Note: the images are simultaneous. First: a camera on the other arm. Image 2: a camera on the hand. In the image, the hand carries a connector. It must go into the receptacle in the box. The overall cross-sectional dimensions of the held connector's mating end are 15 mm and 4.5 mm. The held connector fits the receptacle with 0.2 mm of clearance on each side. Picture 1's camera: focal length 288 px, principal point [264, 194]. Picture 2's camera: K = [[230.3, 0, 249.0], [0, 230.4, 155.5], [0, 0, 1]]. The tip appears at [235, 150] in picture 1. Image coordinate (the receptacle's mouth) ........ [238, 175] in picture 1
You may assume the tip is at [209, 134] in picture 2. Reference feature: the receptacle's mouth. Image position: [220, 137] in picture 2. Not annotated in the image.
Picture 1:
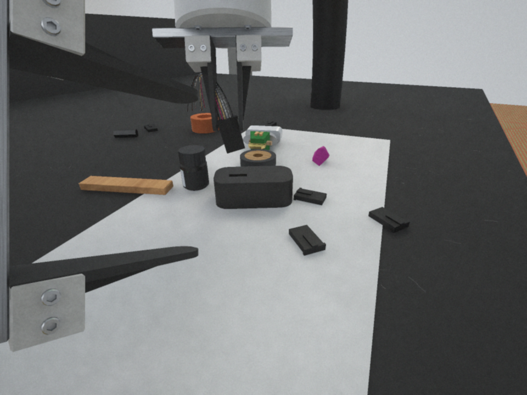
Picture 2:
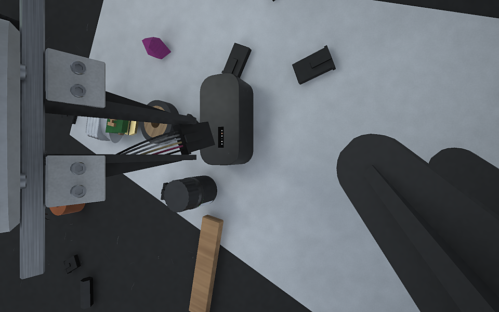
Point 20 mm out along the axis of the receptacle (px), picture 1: [236, 153]
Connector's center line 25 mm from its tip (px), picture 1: [226, 119]
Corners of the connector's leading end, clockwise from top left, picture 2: [202, 123], [208, 121], [215, 144], [209, 146]
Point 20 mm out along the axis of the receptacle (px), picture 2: [204, 135]
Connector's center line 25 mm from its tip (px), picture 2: [181, 140]
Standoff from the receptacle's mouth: 25.3 mm
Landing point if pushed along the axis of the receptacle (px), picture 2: [229, 137]
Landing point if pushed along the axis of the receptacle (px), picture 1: [237, 179]
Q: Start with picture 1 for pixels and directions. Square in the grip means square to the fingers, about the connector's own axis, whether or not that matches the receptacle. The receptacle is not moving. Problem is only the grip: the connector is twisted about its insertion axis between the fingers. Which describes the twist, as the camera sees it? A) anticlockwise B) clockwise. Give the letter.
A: A
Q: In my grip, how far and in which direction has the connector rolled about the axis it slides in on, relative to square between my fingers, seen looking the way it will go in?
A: 12° counterclockwise
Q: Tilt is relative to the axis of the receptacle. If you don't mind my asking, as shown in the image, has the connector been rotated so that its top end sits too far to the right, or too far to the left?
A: Its top end sits 12° too far to the left.
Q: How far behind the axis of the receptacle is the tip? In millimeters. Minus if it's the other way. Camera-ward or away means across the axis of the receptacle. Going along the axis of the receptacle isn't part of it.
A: -7.4
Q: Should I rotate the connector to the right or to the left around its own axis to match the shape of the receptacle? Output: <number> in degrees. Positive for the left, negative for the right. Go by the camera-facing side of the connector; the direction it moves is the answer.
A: 12
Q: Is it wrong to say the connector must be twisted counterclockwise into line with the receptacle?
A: Yes
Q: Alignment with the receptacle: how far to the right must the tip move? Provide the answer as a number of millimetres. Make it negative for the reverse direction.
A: 0.6
